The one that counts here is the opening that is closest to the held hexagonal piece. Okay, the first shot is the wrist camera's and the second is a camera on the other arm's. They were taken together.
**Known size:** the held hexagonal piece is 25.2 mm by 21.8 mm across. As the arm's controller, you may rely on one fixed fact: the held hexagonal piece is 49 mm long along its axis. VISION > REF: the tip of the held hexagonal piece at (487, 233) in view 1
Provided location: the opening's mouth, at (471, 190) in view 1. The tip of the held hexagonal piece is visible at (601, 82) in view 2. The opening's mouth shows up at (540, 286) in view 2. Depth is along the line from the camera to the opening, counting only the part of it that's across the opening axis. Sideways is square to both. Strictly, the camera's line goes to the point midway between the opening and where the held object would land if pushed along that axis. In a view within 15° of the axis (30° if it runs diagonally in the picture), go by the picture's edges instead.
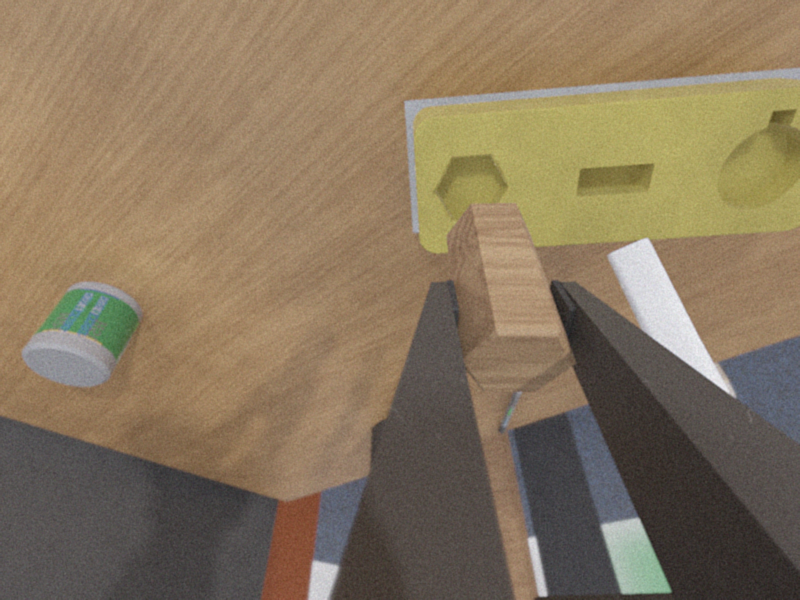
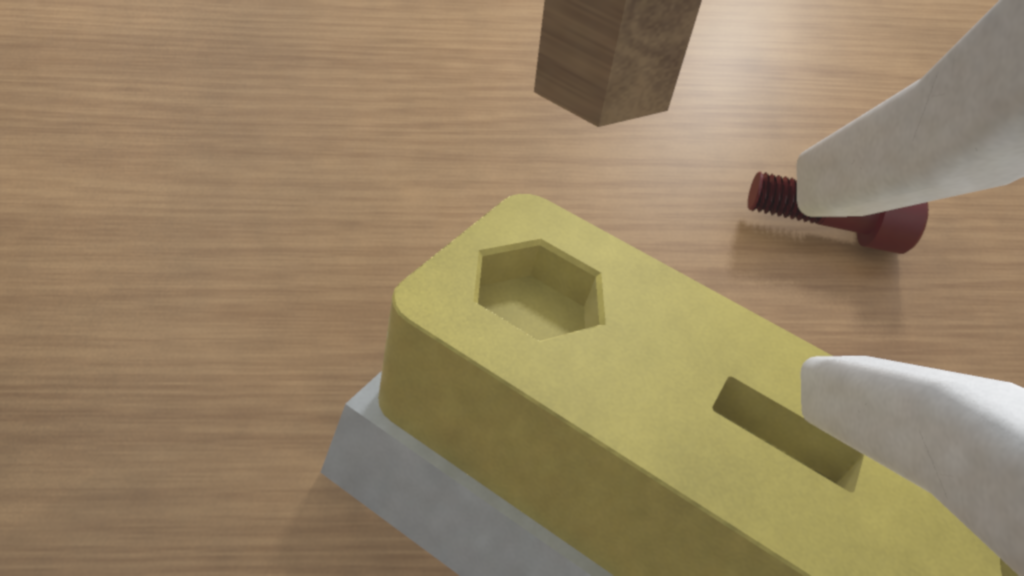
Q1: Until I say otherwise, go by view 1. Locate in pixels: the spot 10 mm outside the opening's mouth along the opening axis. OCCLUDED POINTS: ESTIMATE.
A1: (475, 198)
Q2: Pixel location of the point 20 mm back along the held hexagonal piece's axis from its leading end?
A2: (498, 277)
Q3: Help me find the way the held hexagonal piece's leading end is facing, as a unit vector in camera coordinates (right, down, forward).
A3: [0.02, -0.70, 0.72]
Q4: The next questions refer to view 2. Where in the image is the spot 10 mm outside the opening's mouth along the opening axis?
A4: (552, 250)
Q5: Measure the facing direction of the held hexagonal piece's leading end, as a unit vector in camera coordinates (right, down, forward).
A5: [-0.07, 0.60, 0.80]
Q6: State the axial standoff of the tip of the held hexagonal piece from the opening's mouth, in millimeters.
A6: 46.5
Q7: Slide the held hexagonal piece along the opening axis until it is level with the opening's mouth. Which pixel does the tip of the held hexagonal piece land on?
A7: (537, 280)
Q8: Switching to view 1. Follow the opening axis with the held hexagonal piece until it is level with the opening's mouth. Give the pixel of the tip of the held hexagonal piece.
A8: (468, 188)
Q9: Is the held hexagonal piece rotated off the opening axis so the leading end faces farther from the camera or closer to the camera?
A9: Closer
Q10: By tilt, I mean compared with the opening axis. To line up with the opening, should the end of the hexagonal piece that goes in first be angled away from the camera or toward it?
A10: away
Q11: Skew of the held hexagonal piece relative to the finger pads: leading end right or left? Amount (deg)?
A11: 0°
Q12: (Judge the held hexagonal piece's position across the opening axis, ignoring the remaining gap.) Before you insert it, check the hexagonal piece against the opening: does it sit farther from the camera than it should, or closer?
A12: Closer
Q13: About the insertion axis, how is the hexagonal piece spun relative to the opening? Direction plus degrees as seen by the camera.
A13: CW 4°
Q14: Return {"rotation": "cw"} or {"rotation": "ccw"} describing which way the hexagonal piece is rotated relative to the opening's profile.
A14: {"rotation": "cw"}
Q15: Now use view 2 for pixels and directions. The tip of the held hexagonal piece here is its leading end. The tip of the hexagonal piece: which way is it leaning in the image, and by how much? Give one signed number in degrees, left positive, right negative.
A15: -5°
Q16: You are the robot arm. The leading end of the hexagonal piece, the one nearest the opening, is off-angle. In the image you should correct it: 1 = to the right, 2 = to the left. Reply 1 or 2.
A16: 2
